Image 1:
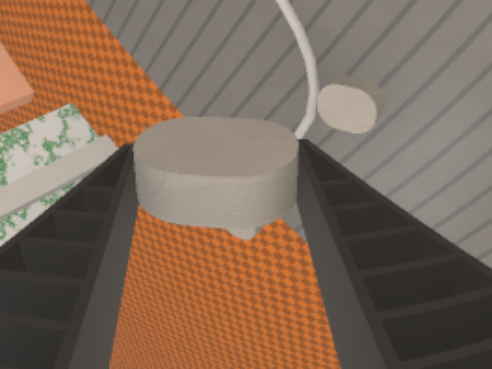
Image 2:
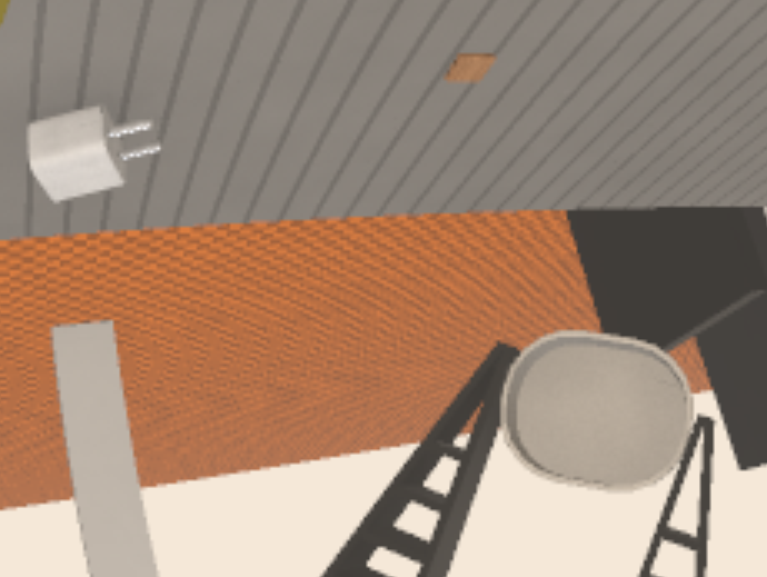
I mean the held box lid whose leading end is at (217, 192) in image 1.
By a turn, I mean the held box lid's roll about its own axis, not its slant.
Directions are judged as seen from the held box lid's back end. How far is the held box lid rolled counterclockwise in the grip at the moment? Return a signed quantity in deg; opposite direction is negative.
-11
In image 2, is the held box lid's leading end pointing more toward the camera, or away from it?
toward
